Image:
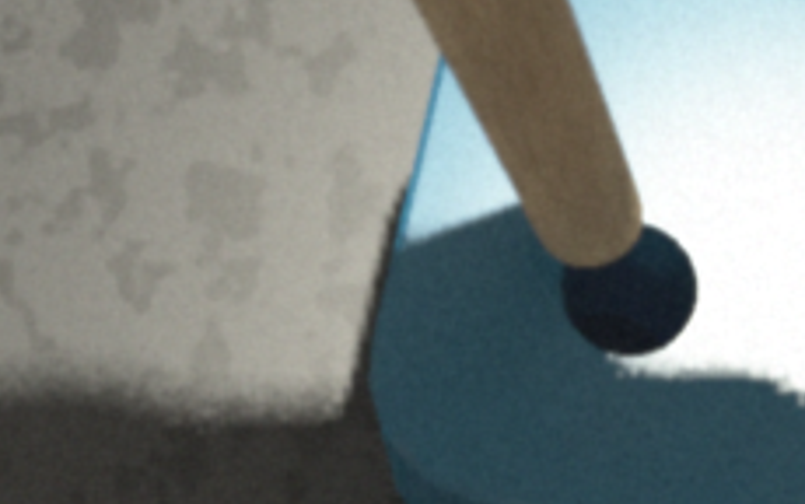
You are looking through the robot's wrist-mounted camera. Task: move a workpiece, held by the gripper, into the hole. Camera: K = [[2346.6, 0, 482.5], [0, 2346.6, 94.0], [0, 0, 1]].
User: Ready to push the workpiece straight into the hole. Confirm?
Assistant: No. Swing the workpiece's rear end 10° right and 2° toward the bottom of the picture, pivoting on its lower end. Move the workpiece 3.5 mm right and 4.9 mm toward the bottom of the picture. Then slide it straight in.
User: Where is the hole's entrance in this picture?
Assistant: (630, 287)
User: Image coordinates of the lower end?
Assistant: (588, 212)
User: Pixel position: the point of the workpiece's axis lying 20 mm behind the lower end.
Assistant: (552, 131)
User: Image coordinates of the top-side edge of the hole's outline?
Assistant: (629, 219)
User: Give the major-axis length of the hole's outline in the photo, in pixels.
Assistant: 141
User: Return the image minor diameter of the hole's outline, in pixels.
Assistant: 136
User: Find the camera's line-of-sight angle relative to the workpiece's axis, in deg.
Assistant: 18
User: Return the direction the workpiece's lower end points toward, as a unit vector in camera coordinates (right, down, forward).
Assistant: [0.17, 0.33, 0.93]
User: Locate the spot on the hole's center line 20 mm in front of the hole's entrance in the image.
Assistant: (647, 226)
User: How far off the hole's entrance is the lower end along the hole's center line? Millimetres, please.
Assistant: Can't tell exactly when looking along the axis: probably 0 to 16 mm. A side view would help.
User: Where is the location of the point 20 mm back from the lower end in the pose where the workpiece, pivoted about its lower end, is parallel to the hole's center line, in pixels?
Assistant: (600, 141)
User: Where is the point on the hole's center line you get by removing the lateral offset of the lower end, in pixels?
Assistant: (634, 274)
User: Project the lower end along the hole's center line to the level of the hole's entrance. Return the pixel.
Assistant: (585, 227)
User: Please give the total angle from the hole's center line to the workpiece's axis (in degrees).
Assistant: 10
